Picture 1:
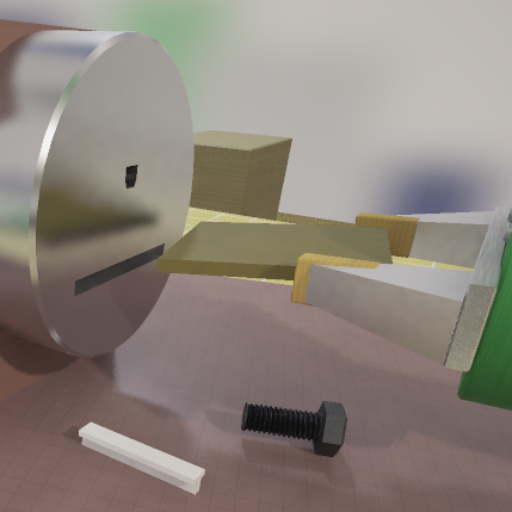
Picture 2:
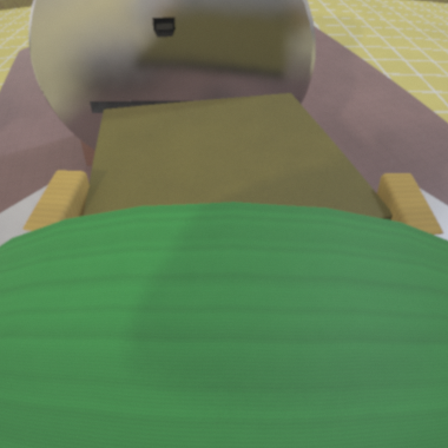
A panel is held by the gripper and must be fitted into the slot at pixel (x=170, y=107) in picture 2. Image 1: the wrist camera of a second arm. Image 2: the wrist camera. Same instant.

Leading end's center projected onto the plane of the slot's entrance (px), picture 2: (203, 85)
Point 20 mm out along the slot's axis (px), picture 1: (168, 277)
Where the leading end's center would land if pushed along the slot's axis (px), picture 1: (143, 236)
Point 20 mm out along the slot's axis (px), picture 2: (163, 133)
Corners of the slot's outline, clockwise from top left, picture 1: (75, 281), (164, 243), (163, 255), (74, 296)
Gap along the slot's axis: 0.0172 m
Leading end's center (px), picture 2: (199, 106)
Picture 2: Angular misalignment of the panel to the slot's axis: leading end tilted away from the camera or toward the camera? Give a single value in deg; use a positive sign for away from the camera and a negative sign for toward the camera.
8
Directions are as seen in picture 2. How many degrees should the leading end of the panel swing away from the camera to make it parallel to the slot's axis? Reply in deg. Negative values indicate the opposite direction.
-8
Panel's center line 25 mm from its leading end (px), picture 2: (210, 138)
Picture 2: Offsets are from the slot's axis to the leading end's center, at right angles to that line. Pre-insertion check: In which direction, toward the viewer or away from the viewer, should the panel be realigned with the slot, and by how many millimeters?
Away from the viewer, 12.9 mm
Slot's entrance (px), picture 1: (124, 267)
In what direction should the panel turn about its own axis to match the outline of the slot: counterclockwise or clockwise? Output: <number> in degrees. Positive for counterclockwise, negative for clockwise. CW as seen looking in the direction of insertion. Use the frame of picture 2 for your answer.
0
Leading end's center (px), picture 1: (181, 243)
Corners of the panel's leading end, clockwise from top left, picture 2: (103, 109), (290, 92), (290, 104), (105, 121)
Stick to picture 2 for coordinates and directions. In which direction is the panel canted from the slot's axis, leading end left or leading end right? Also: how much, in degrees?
10° left
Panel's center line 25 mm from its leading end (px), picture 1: (245, 246)
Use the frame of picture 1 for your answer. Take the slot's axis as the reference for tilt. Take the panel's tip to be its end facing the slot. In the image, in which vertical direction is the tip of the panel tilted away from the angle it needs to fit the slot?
Down
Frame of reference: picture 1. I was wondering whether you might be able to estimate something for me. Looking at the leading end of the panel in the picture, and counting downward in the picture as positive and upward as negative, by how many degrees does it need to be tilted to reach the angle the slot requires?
-9°
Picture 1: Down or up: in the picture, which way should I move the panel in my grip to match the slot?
down
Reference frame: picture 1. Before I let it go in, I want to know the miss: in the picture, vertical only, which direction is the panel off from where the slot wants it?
Up
